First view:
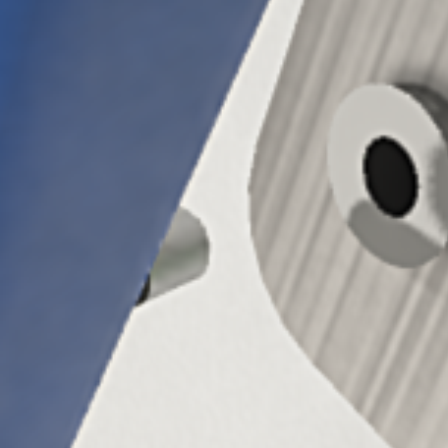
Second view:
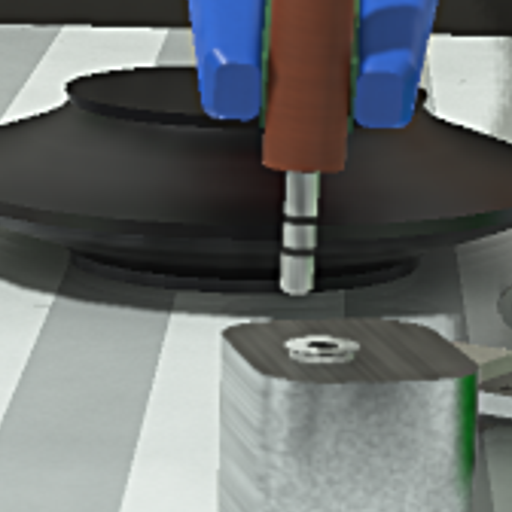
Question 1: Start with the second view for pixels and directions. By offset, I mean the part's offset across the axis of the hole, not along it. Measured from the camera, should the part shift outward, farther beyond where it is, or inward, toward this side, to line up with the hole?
Outward
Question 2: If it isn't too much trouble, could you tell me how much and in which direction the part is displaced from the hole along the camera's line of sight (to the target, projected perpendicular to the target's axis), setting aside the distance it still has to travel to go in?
5.5 mm toward the camera
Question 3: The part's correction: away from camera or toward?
Away from the camera.
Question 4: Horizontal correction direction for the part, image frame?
right
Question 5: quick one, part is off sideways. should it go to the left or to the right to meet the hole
to the right
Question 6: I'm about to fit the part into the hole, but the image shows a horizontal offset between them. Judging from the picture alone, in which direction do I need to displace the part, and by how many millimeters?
Right, 3.1 mm.
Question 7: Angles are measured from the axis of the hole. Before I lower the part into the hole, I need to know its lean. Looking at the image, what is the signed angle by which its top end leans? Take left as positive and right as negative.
-2.0°
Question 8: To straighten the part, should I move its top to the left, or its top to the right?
Top to the left
